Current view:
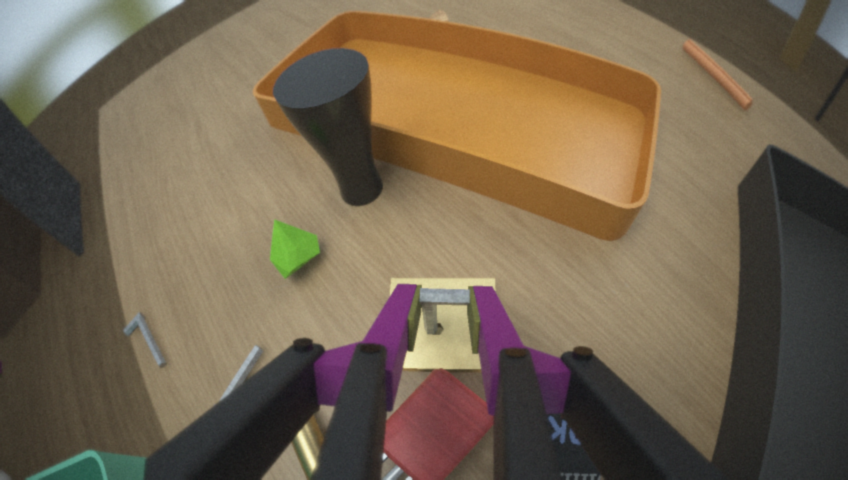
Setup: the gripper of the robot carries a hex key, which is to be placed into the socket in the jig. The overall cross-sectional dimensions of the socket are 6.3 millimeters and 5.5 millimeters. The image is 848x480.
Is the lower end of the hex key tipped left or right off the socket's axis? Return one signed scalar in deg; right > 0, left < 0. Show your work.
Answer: Lower end at [430, 329]
30 mm back along its center line: [429, 306]
If it were straight, that would be at [423, 306]
The difference has a component of 5.2 px right
At about 2.75 px/mm, that's 5.2 / 2.75 = 1.9 mm
Its upper end leans asin(1.9 / 30) = 4° that way, so its lower end points left
=> -4

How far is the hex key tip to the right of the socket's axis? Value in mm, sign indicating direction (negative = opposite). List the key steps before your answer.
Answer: Lower end at [430, 329], socket at [436, 329]
Gap along the axis ≈ 0.3 mm
Pushed straight in, it lands at [431, 329]
Its miss has a component of 5.7 px left
Scale that way ≈ 2.29 px/mm
Offset = 5.7 / 2.29 = 2.5 mm
=> -2.5
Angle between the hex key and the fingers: 39°
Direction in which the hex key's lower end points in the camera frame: [0.04, 0.50, 0.87]
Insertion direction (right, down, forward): [0.10, 0.50, 0.86]
